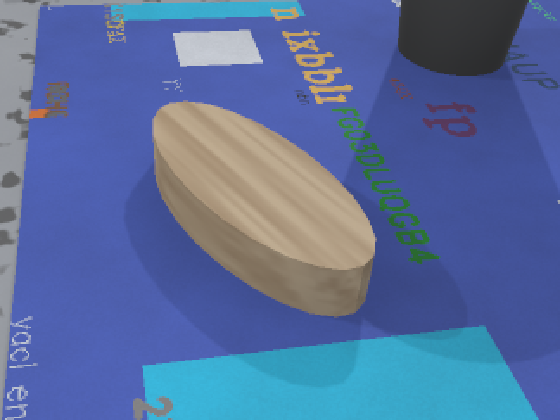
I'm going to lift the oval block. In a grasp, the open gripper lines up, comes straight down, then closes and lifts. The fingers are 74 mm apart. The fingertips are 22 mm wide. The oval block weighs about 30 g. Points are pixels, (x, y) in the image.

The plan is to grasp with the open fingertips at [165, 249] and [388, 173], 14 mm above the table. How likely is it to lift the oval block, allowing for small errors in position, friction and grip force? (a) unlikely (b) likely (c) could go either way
c
